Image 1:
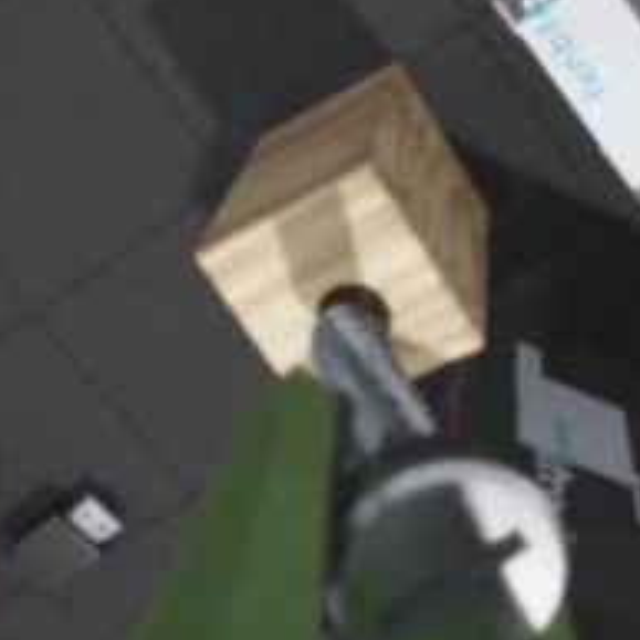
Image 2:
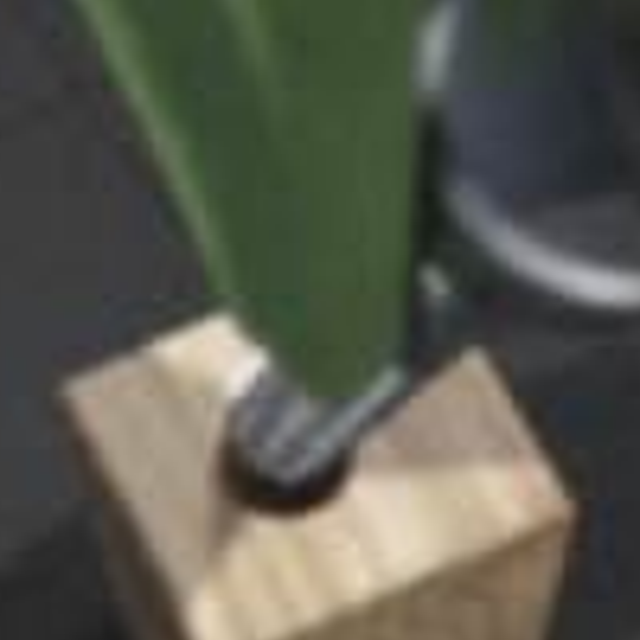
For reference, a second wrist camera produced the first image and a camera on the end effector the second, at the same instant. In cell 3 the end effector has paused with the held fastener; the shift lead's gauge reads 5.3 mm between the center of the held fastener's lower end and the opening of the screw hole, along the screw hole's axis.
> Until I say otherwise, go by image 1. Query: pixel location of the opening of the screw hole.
[353, 317]
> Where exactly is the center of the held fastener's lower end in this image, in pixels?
[345, 339]
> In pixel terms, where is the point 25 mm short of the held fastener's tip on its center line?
[378, 416]
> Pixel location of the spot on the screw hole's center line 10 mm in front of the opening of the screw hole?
[342, 364]
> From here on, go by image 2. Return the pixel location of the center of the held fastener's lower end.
[287, 417]
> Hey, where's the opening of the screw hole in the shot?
[285, 458]
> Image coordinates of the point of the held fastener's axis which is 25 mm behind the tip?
[395, 312]
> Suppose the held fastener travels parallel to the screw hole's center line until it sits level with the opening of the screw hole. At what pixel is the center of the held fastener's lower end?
[289, 455]
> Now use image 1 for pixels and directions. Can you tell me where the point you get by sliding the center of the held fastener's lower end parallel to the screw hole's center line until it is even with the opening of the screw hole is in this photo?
[351, 315]
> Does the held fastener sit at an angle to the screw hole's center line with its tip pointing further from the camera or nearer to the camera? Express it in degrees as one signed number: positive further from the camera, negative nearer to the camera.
+18
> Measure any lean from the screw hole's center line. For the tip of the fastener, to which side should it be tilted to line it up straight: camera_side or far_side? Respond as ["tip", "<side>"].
["tip", "camera_side"]
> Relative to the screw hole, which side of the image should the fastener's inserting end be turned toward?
Right
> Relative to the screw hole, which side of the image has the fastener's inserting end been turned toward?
Left
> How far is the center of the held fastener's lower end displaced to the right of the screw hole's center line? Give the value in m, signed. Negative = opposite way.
-0.0003
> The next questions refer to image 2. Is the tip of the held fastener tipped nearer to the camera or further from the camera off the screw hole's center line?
Further
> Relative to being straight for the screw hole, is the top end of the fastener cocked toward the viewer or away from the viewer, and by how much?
Toward the viewer, 16°
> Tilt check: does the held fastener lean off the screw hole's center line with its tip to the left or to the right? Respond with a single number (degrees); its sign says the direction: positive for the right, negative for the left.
-13
